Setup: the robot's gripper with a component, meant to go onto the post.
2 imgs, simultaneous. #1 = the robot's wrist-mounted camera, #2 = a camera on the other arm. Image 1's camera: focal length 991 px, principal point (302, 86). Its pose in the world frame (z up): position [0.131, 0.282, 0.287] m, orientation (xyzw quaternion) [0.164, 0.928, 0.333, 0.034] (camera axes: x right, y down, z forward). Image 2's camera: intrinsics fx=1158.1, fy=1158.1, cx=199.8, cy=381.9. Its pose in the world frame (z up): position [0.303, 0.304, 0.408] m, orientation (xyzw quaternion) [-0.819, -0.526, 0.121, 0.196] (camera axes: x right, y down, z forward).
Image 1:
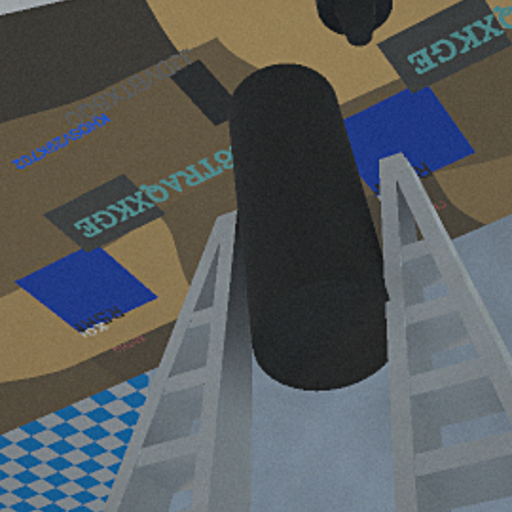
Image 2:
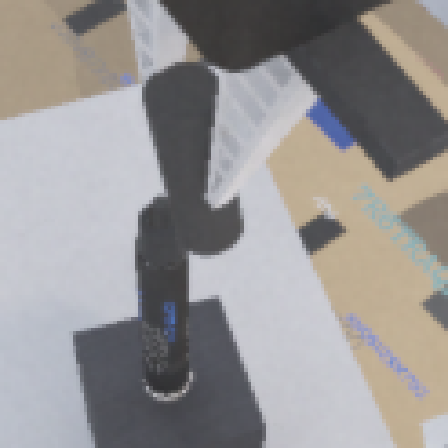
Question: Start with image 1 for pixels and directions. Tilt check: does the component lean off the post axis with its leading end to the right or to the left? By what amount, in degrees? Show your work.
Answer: Leading end at (283, 110)
30 mm back along its center line: (308, 238)
If it were straight, that would be at (290, 263)
The difference has a component of 20.7 px to the right
At about 7.94 px/mm, that's 20.7 / 7.94 = 2.6 mm
Its tail end leans asin(2.6 / 30) = 5° that way, so its leading end points to the left
Final answer: 5 degrees left
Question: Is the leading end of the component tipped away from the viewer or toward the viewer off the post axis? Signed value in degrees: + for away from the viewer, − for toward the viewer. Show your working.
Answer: If it were straight, the component would be seen about 40° from end-on
It's seen about 33° from end-on
Its tail end leans 40 - 33 = 7° toward the viewer, so its leading end points away from the viewer
Final answer: 7
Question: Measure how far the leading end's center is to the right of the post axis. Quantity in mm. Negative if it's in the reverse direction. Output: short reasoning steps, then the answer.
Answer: Leading end at (283, 110), post at (359, 36)
Gap along the axis ≈ 3.0 mm
Pushed straight on, it lands at (282, 97)
Its miss has a component of 82.8 px to the left
Scale that way ≈ 6.69 px/mm
Offset = 82.8 / 6.69 = 12.4 mm
Final answer: -12.4
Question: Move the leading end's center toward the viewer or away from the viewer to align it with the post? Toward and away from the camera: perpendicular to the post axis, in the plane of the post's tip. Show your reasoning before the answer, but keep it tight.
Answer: Image 1: leading end at (283, 110), post at (359, 36)
Image 2: leading end at (210, 229), post at (160, 201)
Let g be the gap along the axis, d the offset away from image 1's camera, and s the offset to the right in image 1
s ≈ -12.4 mm
In image 1 it looks 9.3 mm out along the axis: 0.6 g + 0.8 d + 0.06 s = 9.3
In image 2 it looks 11.8 mm across the axis (right is positive): 0.99 d - 0.14 s = 11.8
Solving: g = 3.2 mm, d = 10.2 mm
Final answer: Toward
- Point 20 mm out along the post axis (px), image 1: (373, 126)
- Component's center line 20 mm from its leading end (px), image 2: (198, 175)
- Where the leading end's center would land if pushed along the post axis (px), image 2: (209, 235)
